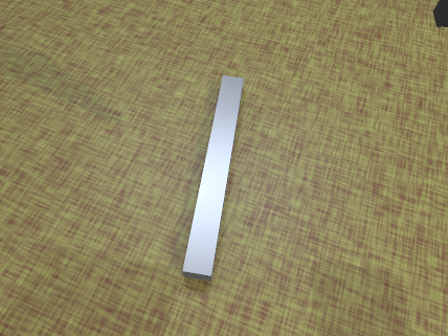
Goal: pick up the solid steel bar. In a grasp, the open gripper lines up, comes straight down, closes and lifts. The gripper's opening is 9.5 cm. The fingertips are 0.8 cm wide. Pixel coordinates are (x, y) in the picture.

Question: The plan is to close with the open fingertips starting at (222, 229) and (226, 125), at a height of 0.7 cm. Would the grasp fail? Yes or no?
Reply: Yes
